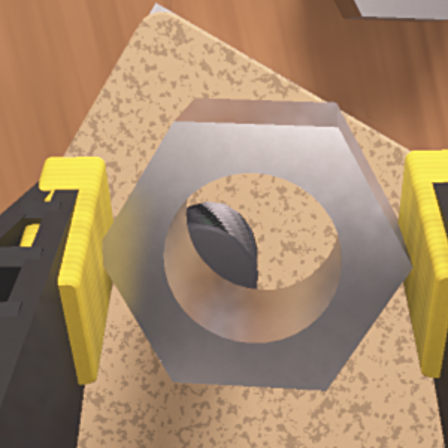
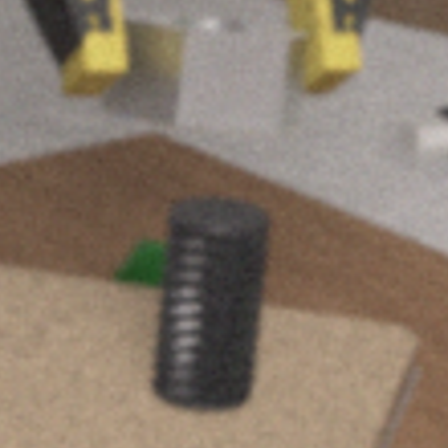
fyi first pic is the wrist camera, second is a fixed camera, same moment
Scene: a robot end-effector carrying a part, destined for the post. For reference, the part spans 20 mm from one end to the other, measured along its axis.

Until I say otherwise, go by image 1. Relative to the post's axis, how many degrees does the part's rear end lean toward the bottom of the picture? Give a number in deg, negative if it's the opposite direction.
+10
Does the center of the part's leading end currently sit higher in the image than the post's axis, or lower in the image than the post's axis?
Higher
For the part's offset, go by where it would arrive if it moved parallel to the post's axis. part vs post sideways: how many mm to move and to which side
12 mm, left
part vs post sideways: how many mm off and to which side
12 mm, right
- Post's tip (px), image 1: [197, 284]
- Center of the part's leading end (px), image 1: [262, 217]
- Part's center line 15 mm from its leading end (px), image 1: [255, 247]
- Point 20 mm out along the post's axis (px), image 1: [190, 307]
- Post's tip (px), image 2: [220, 212]
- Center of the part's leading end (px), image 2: [200, 119]
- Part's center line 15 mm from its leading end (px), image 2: [209, 50]
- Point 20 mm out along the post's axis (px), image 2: [228, 126]
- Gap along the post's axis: 27 mm
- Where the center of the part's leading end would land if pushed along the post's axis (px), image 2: [188, 239]
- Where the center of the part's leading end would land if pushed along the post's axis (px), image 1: [260, 200]
